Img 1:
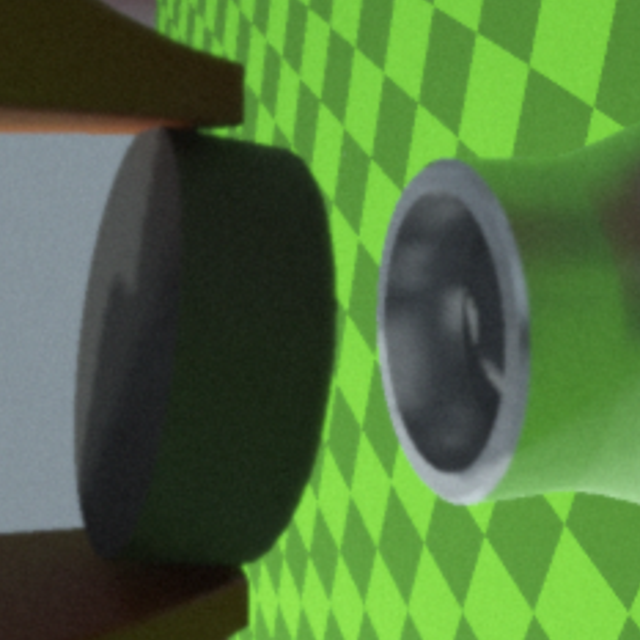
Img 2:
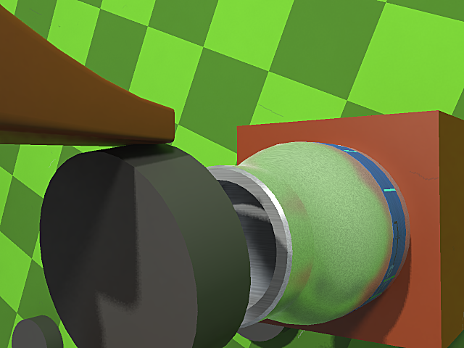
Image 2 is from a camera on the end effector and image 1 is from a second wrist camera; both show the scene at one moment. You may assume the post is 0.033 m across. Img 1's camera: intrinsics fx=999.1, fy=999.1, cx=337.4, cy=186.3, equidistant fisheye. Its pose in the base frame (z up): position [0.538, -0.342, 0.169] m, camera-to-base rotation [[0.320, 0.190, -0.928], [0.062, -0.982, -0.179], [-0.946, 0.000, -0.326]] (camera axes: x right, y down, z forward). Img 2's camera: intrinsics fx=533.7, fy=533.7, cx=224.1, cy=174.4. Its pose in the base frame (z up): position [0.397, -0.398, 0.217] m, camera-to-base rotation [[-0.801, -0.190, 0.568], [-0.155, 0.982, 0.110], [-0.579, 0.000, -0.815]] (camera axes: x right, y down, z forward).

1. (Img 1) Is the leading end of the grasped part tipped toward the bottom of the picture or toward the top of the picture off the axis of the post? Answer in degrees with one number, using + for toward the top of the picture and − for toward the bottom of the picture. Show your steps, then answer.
Leading end at (248, 354)
10 mm back along its center line: (141, 342)
If it were straight, that would be at (138, 359)
The difference has a component of 16.8 px toward the top of the picture
At about 11.4 px/mm, that's 16.8 / 11.4 = 1.5 mm
Its rear end leans asin(1.5 / 10) = 9° that way, so its leading end points toward the bottom of the picture
Final answer: -9

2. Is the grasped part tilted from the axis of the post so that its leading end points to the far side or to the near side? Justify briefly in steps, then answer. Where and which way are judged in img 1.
Leading end at (248, 354)
10 mm back along its center line: (141, 342)
If it were straight, that would be at (138, 359)
The difference has a component of 1.6 px to the near side
At about 1.47 px/mm, that's 1.6 / 1.47 = 1.1 mm
Its rear end leans asin(1.1 / 10) = 6° that way, so its leading end points to the far side
Final answer: far side

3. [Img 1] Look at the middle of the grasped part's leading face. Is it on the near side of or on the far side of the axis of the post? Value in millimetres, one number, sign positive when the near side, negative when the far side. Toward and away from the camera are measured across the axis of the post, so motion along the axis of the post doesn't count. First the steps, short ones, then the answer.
Img 1: leading end at (248, 354), post at (437, 332)
Img 2: leading end at (163, 250), post at (218, 246)
Let g be the gap along the axis, d the offset away from img 1's camera, and s the offset downward in img 1
s ≈ 1.1 mm
In img 1 it looks 17.0 mm out along the axis: 0.91 g + 0.41 d = 17.0
In img 2 it looks 9.3 mm out along the axis: 0.6 g - 0.8 d - 0.05 s = 9.3
Solving: g = 17.9 mm, d = 1.7 mm
Final answer: -1.7

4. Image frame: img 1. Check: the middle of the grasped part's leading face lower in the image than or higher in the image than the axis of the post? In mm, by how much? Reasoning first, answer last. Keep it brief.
Leading end at (248, 354), post at (437, 332)
Gap along the axis ≈ 18.0 mm
Pushed straight on, it lands at (430, 344)
Its miss has a component of 11.9 px toward the bottom of the picture
Scale that way ≈ 10.46 px/mm
Offset = 11.9 / 10.46 = 1.1 mm
Final answer: lower, 1.1 mm
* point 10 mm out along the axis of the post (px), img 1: (337, 338)
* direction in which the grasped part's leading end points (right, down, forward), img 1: [0.90, 0.16, 0.40]
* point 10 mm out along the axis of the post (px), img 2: (186, 252)
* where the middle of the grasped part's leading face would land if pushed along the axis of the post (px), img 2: (224, 240)
